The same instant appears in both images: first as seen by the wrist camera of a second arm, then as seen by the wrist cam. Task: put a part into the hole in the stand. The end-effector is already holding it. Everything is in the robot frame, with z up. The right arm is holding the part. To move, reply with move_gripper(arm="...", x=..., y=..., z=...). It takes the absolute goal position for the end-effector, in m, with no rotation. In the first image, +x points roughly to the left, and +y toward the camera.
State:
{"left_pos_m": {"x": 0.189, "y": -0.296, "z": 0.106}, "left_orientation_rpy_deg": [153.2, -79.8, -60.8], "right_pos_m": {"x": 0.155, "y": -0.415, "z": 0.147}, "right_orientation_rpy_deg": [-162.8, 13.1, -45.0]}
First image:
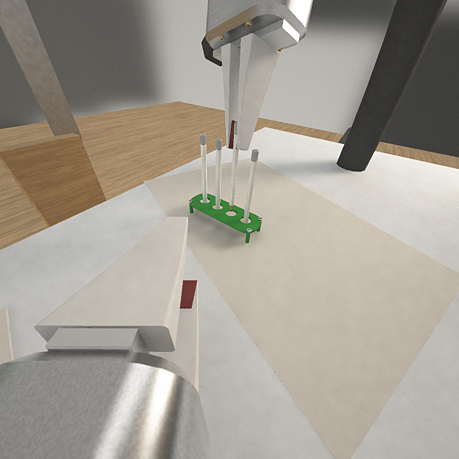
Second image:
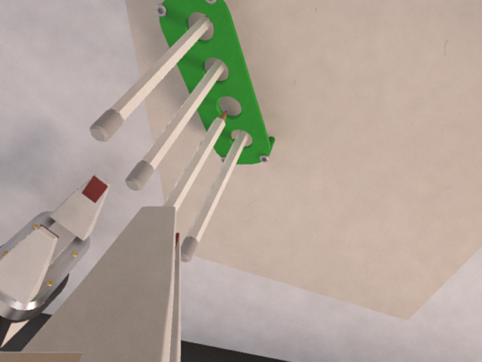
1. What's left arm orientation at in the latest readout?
[153.2, -79.8, -60.8]
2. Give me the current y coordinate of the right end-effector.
-0.415
